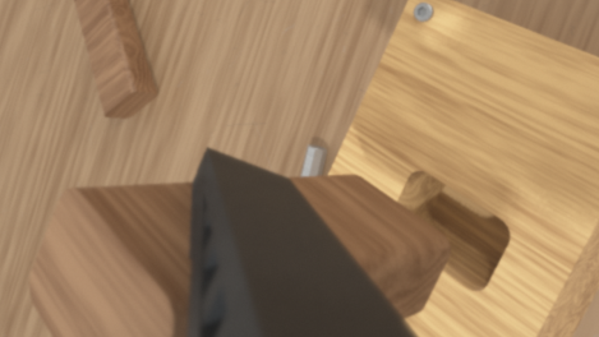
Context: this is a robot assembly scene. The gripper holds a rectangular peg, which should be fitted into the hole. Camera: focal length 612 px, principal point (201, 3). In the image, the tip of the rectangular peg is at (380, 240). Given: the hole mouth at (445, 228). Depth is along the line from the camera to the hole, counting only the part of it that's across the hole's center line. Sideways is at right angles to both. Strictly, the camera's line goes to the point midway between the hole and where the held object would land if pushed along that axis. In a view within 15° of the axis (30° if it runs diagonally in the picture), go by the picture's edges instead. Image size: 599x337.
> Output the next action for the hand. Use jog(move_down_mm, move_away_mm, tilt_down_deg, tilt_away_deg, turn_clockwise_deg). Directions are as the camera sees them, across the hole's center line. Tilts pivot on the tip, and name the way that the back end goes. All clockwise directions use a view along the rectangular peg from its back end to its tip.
jog(0.2, 0.1, 0, 0, 0)
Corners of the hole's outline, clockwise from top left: (414, 164), (516, 229), (480, 298), (384, 227)
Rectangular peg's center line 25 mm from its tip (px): (308, 255)
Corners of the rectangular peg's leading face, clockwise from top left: (348, 167), (456, 242), (417, 322), (316, 238)
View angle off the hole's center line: 24 degrees
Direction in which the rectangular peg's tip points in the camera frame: [0.69, 0.17, 0.70]
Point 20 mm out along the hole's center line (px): (406, 236)
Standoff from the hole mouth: 0.0313 m
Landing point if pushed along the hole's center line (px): (445, 227)
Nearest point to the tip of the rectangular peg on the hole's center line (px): (380, 241)
